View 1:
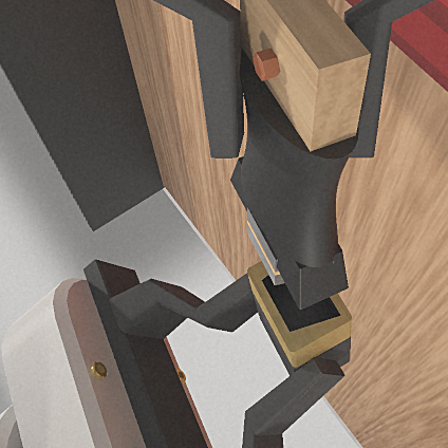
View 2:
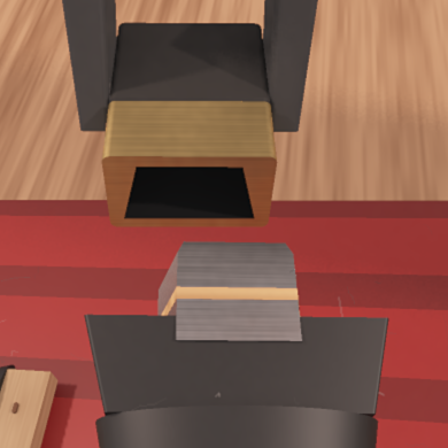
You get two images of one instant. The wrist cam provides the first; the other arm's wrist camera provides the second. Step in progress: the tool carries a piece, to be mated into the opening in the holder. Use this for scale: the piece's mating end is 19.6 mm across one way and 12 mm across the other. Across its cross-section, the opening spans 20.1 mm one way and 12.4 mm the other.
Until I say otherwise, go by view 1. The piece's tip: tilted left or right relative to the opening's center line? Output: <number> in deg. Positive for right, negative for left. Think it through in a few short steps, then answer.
Tip at [284, 253]
50 mm back along its center line: [294, 102]
If it were straight, that would be at [262, 115]
The difference has a component of 32.8 px right
At about 5.86 px/mm, that's 32.8 / 5.86 = 5.6 mm
Its rear end leans asin(5.6 / 50) = 6° that way, so its tip points left
Answer: -6
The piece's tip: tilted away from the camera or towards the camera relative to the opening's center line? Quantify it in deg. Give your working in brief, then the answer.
Tip at [284, 253]
50 mm back along its center line: [294, 102]
If it were straight, that would be at [262, 115]
The difference has a component of 9.2 px away from the camera
At about 4.42 px/mm, that's 9.2 / 4.42 = 2.1 mm
Its rear end leans asin(2.1 / 50) = 2° that way, so its tip points towards the camera
Answer: towards, 2°
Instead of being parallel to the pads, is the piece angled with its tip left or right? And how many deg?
left, 3°
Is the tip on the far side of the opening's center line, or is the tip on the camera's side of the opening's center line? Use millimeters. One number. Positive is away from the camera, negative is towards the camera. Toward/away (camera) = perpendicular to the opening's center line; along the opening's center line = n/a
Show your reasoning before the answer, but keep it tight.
View 1: tip at [284, 253], opening at [297, 293]
View 2: tip at [231, 260], opening at [189, 193]
Let g be the gap along the axis, d the offset away from view 1's camera, and s the offset to the right in view 1
s ≈ -1.9 mm
In view 1 it looks 9.4 mm out along the axis: 0.41 g + 0.91 d + 0.01 s = 9.4
In view 2 it looks 8.9 mm out along the axis: 0.79 g + 0.21 d + 0.57 s = 8.9
Solving: g = 11.2 mm, d = 5.3 mm
Answer: +5.3
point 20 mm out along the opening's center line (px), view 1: [292, 255]
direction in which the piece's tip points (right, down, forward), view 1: [-0.07, 0.65, 0.75]
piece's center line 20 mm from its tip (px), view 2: [237, 418]
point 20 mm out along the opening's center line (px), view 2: [189, 320]
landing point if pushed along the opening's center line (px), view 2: [228, 194]
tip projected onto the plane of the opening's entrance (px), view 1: [287, 274]
